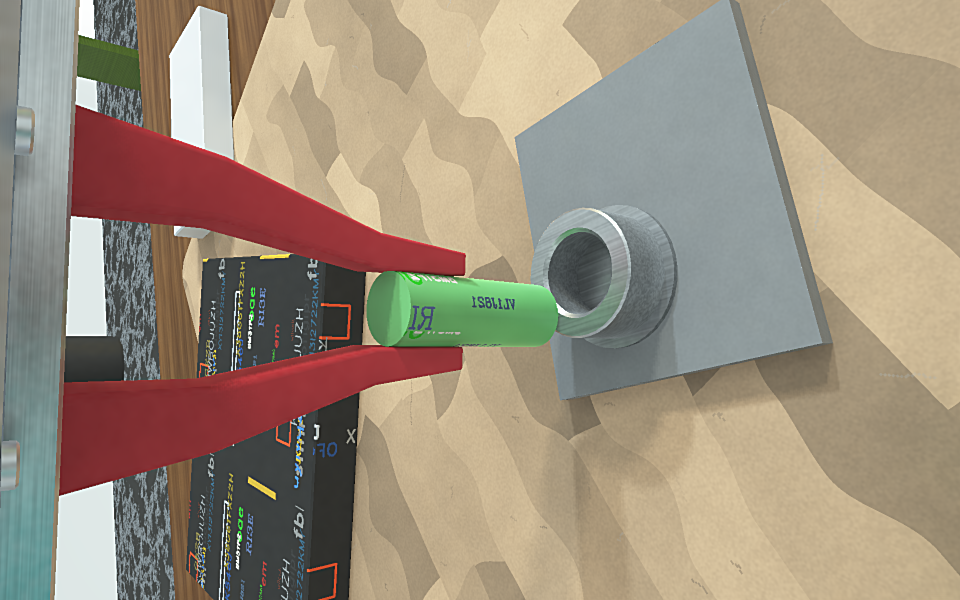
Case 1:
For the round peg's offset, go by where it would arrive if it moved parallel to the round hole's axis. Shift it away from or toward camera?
Toward
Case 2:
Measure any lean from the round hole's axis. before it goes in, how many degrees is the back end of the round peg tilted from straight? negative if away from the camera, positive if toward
+2.5°
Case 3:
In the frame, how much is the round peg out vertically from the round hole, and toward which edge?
9.2 mm, toward the bottom edge
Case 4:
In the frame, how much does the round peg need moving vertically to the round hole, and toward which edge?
9.2 mm, toward the top edge
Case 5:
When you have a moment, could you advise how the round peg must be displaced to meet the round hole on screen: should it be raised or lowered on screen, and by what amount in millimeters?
Raised, 9.2 mm
